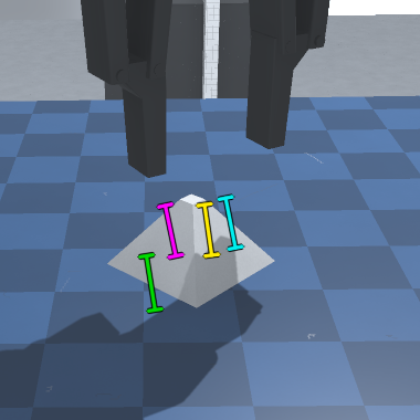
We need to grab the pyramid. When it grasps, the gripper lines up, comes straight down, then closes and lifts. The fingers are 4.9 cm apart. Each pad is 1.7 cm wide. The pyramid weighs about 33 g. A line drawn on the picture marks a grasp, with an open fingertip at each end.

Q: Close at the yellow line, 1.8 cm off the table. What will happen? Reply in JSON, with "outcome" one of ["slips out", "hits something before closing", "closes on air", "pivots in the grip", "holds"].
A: {"outcome": "slips out"}
